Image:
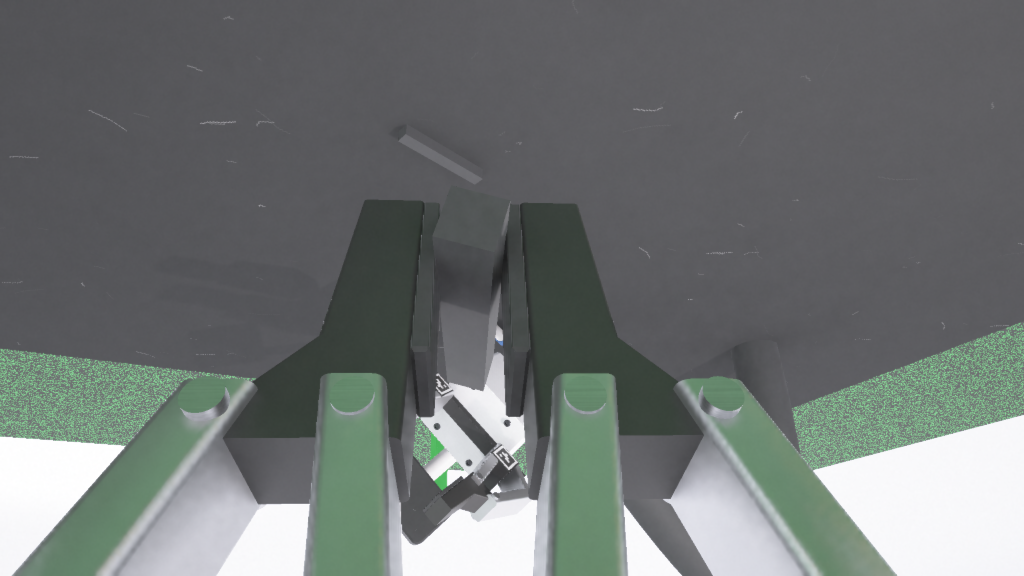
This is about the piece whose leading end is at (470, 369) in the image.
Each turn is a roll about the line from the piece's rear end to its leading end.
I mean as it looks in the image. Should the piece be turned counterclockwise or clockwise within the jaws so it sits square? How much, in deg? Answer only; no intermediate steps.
16 deg counterclockwise
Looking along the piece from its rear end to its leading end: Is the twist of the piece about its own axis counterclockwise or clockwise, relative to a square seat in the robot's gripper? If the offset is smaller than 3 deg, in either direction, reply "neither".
clockwise
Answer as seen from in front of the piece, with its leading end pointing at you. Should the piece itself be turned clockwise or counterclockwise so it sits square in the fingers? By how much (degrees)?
16 deg clockwise
